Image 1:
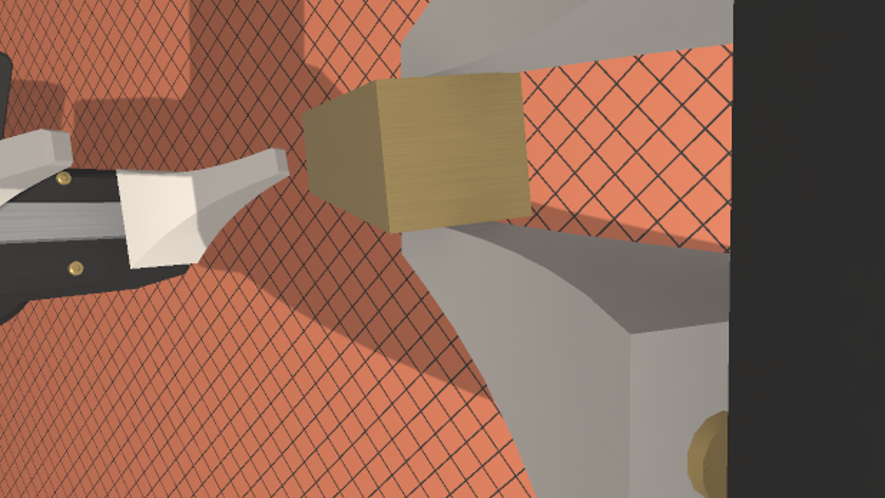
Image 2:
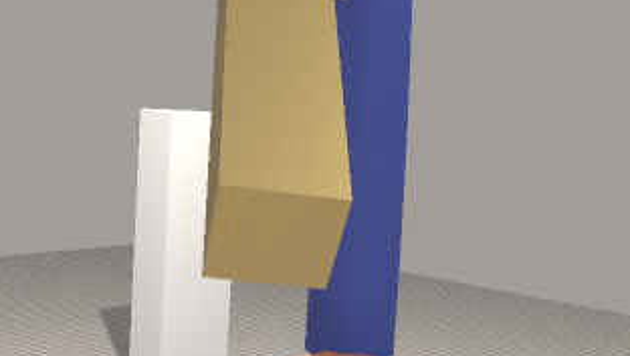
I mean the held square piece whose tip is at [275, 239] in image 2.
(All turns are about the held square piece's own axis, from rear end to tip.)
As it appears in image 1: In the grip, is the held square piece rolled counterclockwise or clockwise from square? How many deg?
counterclockwise, 5°

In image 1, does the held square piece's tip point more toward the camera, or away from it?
away
